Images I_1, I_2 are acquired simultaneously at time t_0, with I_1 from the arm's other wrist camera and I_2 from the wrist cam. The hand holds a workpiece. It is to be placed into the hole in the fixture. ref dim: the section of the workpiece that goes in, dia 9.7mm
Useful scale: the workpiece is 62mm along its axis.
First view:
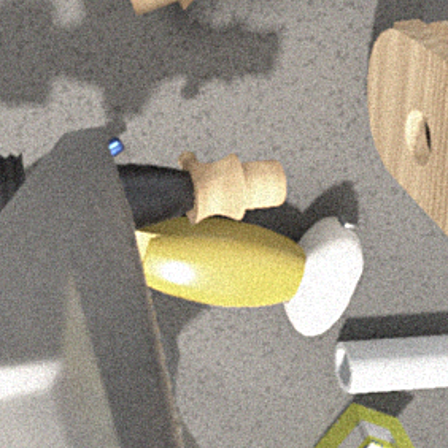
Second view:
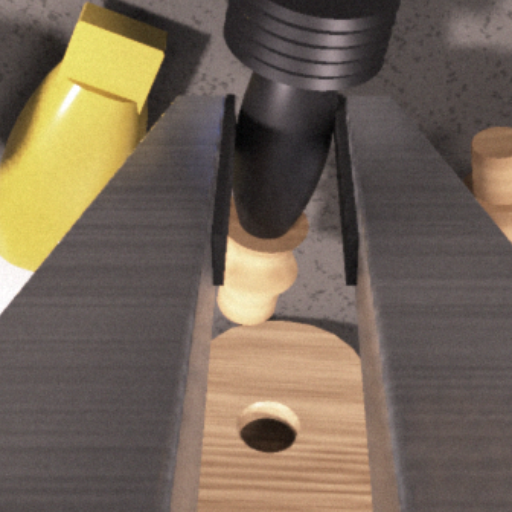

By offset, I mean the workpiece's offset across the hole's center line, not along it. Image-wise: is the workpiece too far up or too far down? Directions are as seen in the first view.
Too far down
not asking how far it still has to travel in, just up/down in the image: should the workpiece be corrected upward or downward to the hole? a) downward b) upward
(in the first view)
b
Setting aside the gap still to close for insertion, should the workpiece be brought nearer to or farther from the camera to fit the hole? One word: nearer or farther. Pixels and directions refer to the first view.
nearer
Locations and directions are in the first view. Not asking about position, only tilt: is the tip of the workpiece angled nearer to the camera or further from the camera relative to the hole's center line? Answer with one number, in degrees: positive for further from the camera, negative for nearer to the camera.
7
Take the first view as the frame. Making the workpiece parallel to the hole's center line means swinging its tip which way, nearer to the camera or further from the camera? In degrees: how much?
7 deg nearer
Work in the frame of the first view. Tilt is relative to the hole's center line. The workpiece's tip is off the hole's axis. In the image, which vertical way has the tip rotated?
Down
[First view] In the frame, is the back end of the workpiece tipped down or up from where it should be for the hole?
up
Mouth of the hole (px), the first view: (418, 137)
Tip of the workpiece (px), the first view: (277, 182)
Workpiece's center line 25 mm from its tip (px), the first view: (160, 193)
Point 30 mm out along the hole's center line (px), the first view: (272, 159)
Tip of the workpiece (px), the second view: (246, 303)
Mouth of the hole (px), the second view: (268, 426)
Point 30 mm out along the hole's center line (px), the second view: (280, 301)
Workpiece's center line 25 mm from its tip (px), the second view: (271, 190)
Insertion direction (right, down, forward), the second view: [-0.07, 0.85, 0.52]
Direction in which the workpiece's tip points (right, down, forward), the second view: [-0.17, 0.79, 0.59]
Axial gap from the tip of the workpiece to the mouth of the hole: 29 mm
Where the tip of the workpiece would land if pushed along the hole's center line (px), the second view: (237, 424)
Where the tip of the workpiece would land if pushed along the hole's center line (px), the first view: (416, 161)
